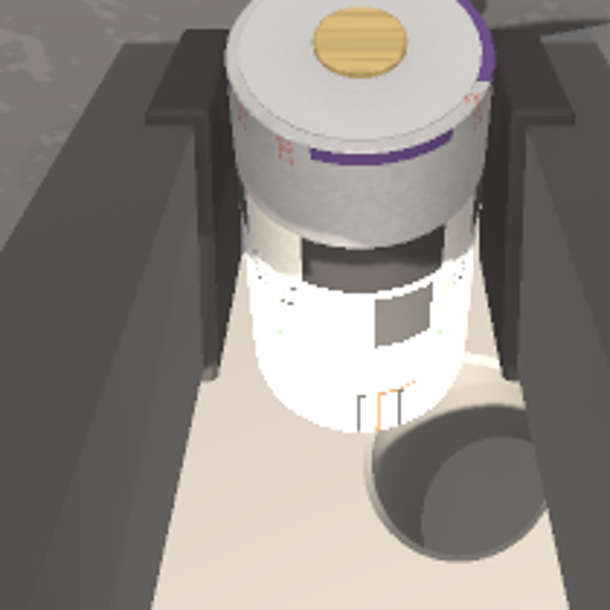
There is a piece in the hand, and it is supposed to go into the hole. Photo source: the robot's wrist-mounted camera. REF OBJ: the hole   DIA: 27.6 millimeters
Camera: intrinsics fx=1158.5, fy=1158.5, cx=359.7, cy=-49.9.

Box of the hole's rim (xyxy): [370, 360, 552, 553]
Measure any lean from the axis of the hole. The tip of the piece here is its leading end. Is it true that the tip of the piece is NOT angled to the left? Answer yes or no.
no
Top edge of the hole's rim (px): [454, 361]
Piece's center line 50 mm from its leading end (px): [360, 46]
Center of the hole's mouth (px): [459, 451]
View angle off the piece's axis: 32°
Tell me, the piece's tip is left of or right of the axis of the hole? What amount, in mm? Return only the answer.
Left, 4 mm
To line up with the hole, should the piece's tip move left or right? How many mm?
Right, 4 mm
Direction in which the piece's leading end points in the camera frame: [0.00, 0.76, 0.64]
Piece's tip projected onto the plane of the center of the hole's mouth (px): [434, 447]
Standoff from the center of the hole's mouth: 41 mm
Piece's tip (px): [360, 332]
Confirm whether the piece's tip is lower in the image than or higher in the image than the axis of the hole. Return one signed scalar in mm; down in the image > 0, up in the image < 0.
-1
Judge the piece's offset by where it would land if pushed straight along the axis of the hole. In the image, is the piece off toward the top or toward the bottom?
Top
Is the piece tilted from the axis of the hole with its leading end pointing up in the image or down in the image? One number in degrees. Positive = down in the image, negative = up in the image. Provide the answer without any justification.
7
